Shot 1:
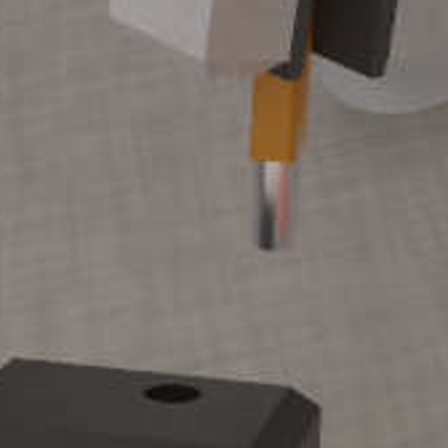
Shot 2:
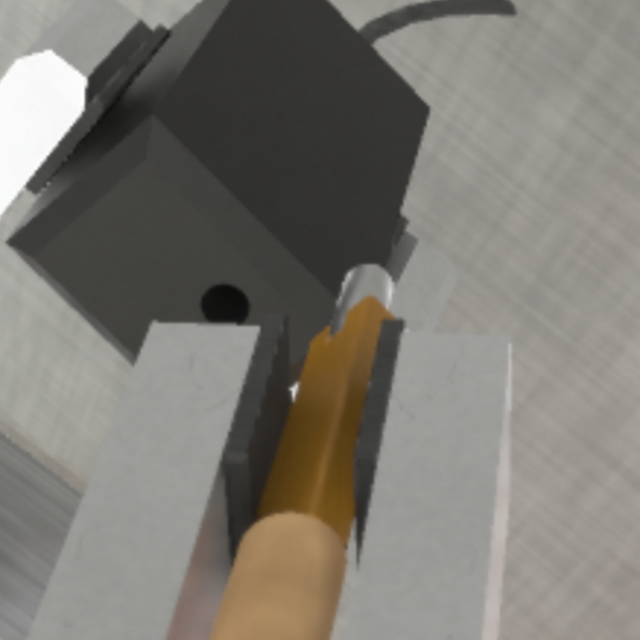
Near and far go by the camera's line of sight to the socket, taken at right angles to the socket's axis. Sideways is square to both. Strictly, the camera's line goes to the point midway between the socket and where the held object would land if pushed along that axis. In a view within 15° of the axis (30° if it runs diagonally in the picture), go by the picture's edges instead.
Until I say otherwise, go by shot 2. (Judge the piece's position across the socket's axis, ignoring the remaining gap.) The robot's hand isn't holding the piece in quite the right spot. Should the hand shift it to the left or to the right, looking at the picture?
It should shift it to the left.
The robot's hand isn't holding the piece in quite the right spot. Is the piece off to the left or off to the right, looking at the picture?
It's off to the right.
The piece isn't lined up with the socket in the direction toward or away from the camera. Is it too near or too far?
Too near
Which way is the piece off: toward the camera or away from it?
Toward the camera, 13 mm.
